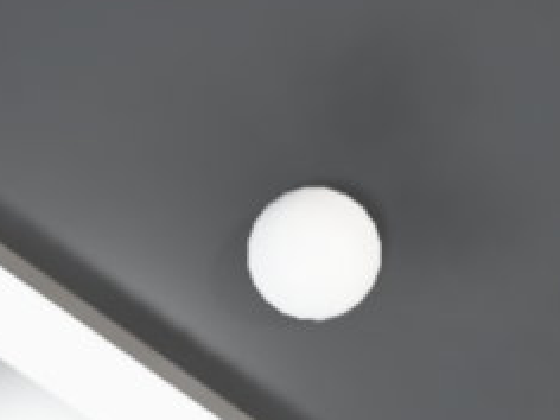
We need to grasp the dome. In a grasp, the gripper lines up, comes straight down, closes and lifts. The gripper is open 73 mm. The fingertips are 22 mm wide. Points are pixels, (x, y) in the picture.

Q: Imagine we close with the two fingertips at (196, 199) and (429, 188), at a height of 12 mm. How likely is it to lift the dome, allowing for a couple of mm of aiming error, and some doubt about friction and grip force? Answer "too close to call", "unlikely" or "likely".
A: unlikely
